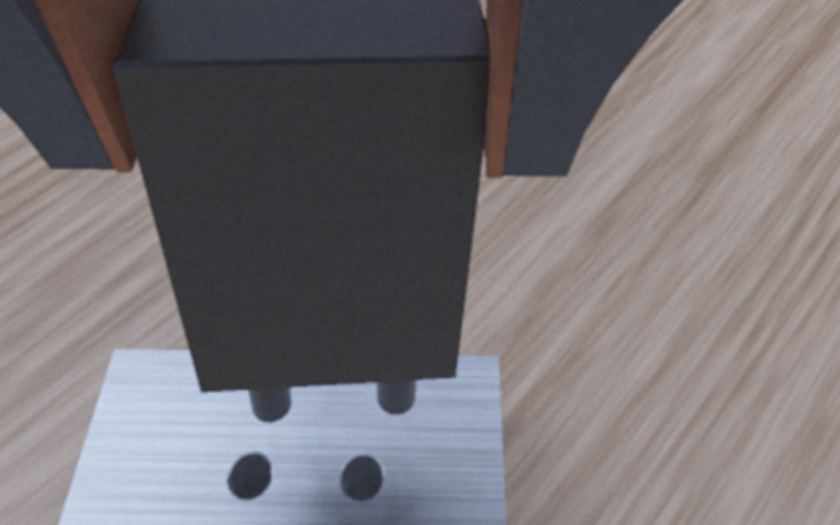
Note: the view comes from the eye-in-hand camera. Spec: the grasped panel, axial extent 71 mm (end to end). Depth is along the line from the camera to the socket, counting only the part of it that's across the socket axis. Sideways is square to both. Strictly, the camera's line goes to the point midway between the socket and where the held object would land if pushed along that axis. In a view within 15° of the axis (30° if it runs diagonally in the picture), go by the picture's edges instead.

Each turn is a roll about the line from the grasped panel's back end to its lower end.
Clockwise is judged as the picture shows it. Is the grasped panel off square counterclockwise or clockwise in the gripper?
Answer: counterclockwise
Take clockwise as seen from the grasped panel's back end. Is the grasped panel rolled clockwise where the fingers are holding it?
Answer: no
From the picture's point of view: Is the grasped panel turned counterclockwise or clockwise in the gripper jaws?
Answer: counterclockwise
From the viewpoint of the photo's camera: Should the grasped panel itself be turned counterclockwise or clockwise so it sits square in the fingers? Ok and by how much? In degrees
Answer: clockwise, 6 deg
